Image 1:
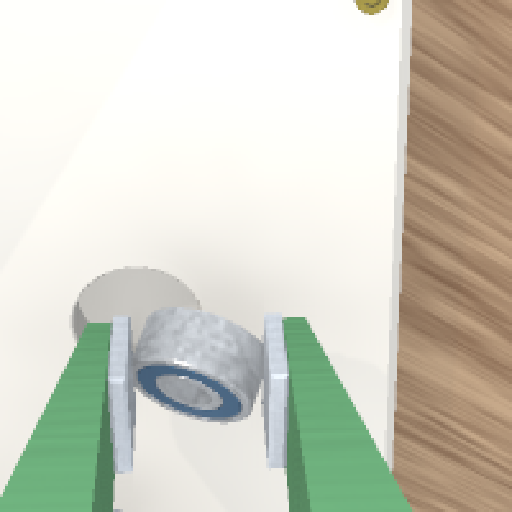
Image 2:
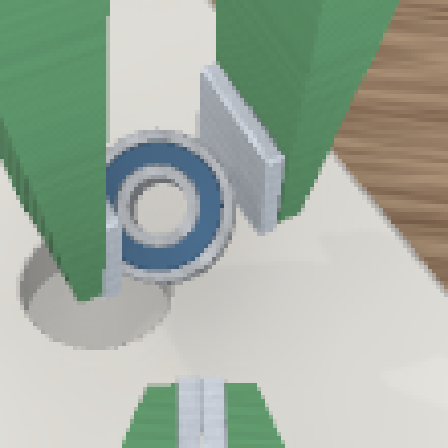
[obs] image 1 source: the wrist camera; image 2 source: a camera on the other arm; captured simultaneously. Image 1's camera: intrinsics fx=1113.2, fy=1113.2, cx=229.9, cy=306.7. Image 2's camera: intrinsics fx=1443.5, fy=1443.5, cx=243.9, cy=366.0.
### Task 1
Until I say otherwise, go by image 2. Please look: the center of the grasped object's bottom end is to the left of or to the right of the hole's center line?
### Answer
right
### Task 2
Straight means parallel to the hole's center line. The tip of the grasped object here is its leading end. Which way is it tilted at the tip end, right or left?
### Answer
right
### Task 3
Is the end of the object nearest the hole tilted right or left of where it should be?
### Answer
right
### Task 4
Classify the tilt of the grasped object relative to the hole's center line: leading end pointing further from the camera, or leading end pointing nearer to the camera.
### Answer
further
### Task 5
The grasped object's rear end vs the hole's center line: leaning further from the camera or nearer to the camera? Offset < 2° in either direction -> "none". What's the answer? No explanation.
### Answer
nearer
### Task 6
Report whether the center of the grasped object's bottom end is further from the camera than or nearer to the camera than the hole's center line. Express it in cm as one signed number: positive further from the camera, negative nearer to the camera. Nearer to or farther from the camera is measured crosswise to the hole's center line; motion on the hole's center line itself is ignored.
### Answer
0.57
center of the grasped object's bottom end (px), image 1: (207, 342)
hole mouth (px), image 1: (137, 324)
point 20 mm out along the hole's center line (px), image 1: (132, 409)
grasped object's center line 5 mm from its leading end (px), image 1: (196, 372)
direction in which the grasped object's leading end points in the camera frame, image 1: [0.30, -0.84, 0.46]
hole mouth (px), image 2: (97, 283)
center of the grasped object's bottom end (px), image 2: (163, 211)
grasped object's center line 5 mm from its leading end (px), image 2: (160, 208)
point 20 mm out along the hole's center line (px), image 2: (91, 181)
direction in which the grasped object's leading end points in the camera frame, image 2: [0.03, -0.03, 1.00]
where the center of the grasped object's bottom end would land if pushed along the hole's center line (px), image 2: (163, 246)
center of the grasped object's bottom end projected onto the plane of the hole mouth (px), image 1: (206, 314)
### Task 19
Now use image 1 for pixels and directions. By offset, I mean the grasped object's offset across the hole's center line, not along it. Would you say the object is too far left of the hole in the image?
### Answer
No
